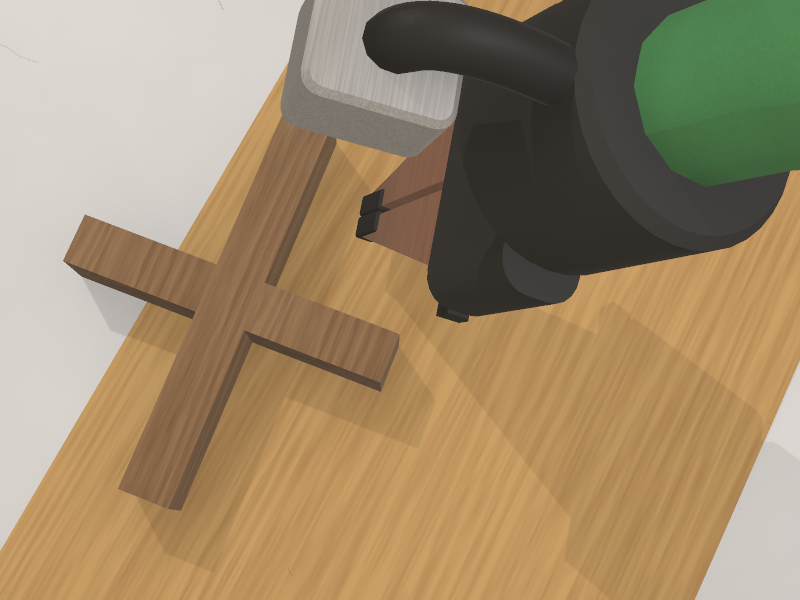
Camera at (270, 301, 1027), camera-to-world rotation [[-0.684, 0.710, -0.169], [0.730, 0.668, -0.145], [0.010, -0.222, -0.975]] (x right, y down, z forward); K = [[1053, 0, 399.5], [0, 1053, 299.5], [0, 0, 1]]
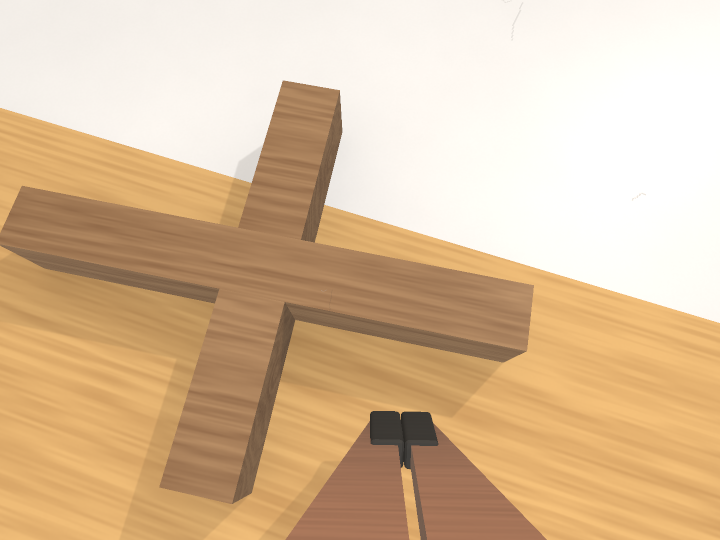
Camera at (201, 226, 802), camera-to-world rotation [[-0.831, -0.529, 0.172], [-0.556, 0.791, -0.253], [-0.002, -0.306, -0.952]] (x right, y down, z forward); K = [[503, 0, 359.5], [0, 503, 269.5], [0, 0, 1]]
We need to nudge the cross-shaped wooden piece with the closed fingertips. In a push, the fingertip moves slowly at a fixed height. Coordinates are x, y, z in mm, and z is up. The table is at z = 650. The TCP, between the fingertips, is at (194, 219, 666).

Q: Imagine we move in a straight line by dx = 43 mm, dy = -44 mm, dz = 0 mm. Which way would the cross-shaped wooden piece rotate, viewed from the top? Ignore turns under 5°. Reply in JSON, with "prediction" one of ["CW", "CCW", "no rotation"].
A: {"prediction": "CCW"}

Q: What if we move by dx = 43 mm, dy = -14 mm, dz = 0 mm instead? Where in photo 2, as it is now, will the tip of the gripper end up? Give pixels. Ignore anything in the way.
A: (297, 292)

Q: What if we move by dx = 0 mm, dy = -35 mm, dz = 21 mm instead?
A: (486, 292)

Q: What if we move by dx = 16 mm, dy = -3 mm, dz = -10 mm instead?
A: (356, 384)

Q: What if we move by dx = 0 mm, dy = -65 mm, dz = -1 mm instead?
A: (518, 230)
